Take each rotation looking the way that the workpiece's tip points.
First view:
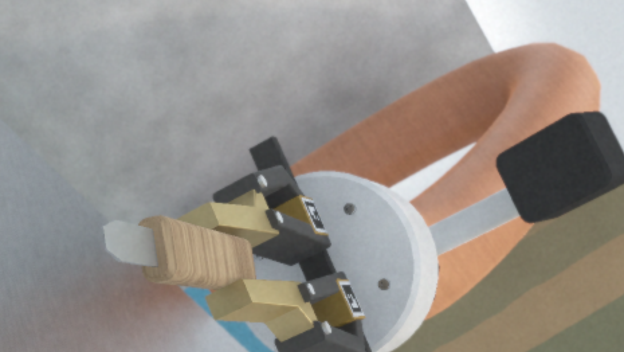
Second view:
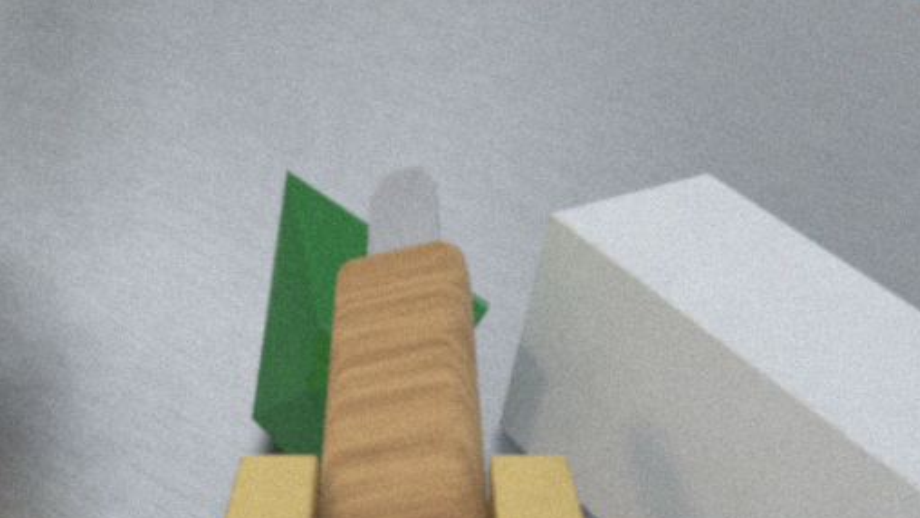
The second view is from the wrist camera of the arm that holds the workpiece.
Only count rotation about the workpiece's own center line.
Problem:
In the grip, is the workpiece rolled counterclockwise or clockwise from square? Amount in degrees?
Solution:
Counterclockwise, 15°

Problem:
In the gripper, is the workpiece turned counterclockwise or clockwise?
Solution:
Counterclockwise
